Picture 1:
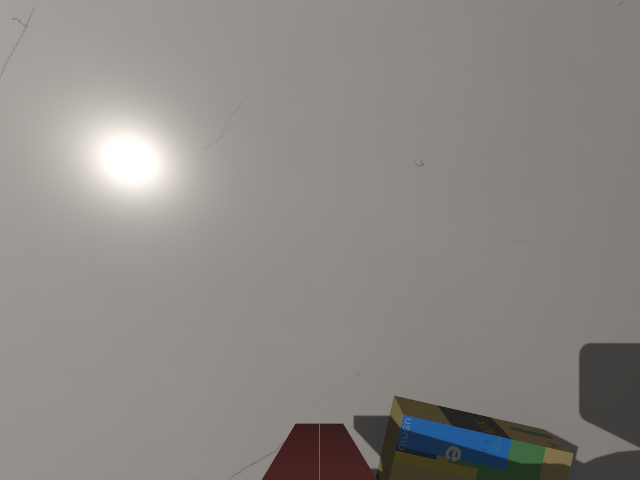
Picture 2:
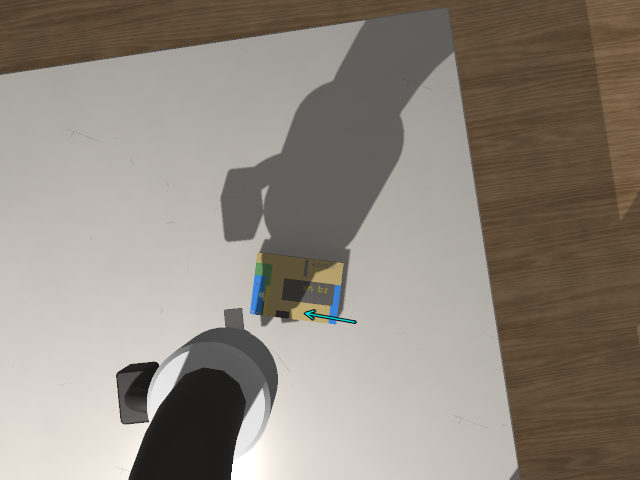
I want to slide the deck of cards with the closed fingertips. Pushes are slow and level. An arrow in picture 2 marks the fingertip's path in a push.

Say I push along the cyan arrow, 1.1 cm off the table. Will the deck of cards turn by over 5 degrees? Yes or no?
Yes
